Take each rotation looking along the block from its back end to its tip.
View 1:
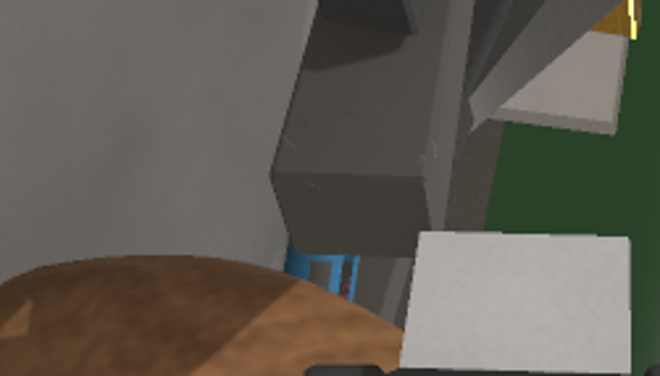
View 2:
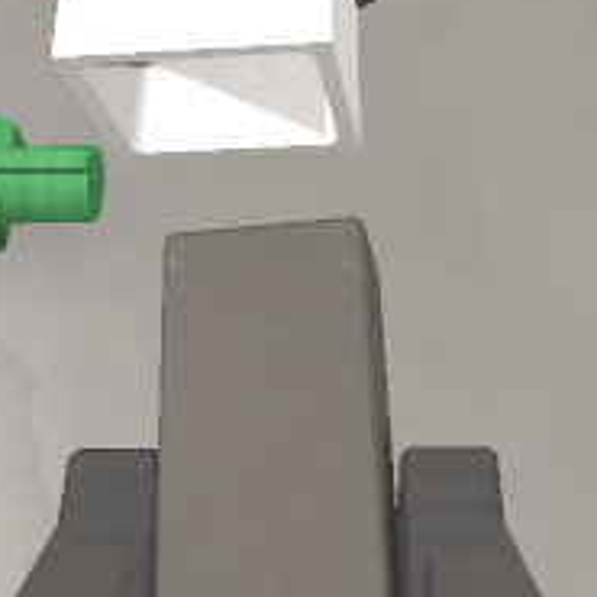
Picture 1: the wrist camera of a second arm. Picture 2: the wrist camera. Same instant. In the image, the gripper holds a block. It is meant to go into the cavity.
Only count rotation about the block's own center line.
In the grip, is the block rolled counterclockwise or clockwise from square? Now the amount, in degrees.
6.4° counterclockwise
